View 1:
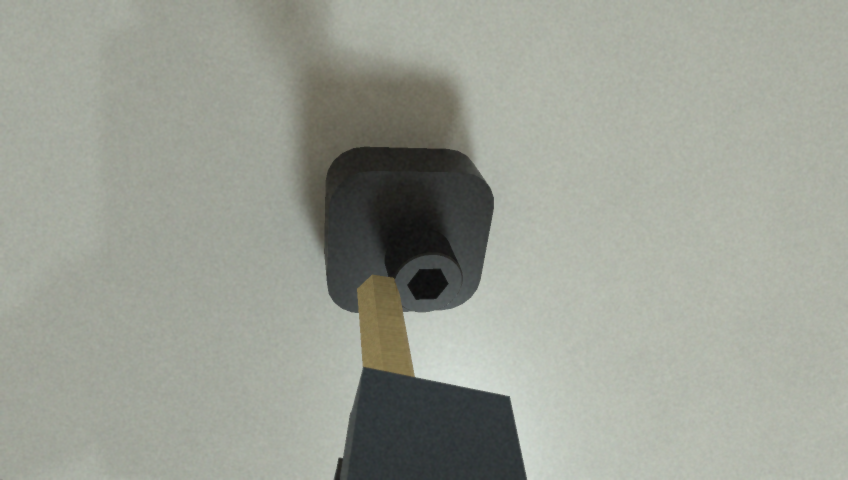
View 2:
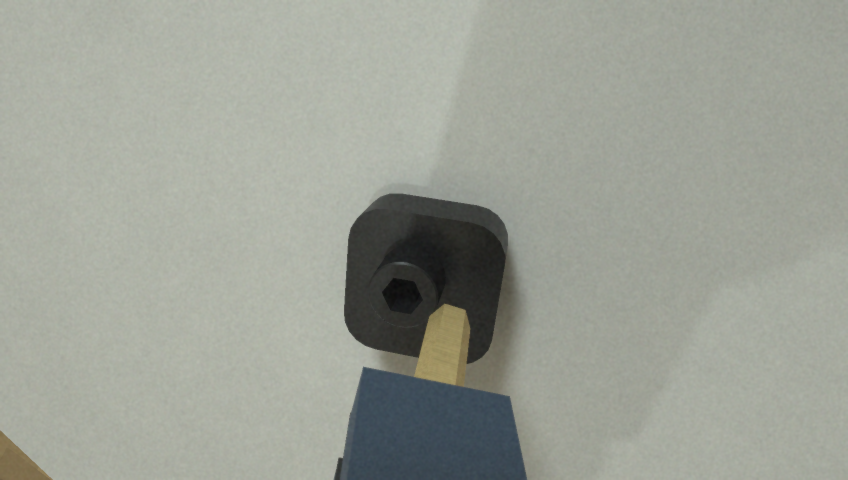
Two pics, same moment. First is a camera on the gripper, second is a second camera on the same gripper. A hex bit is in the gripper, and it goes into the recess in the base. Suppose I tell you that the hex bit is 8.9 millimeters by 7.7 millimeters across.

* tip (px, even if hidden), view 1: (378, 290)
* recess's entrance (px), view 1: (428, 284)
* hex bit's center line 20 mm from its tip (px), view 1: (386, 356)
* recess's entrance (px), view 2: (402, 296)
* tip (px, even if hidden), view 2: (450, 321)
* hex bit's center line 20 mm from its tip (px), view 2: (440, 377)
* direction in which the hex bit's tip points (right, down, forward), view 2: [0.13, -0.36, 0.92]
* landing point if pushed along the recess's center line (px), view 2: (452, 312)
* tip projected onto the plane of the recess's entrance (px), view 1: (376, 279)

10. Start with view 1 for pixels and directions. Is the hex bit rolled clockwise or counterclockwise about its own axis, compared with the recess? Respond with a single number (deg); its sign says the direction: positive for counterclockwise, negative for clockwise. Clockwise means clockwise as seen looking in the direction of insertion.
-10

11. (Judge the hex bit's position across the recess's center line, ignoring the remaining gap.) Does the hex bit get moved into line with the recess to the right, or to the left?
right

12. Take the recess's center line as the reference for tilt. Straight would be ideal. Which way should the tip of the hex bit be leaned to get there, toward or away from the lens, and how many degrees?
Toward the lens, 2°

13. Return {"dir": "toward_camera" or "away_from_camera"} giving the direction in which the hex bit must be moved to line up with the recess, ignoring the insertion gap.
{"dir": "away_from_camera"}

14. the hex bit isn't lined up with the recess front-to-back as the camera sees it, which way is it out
forward, toward the camera

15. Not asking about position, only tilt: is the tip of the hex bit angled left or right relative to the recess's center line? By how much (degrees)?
right, 3°

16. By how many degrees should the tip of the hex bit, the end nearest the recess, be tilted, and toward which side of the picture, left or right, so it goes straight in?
3° to the left
